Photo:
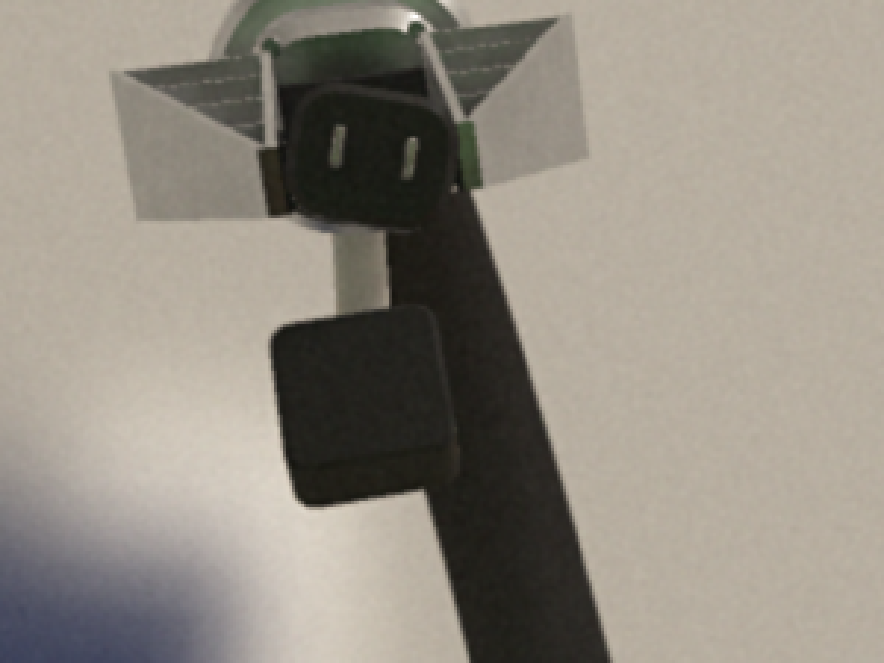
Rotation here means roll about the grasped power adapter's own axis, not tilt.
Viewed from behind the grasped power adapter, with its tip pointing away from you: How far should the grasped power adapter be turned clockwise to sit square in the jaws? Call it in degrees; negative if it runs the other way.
18
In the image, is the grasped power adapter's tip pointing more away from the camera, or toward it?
Toward
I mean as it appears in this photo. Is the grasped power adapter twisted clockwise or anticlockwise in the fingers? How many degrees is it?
Clockwise, 18°
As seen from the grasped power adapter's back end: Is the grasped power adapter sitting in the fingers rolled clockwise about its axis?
No
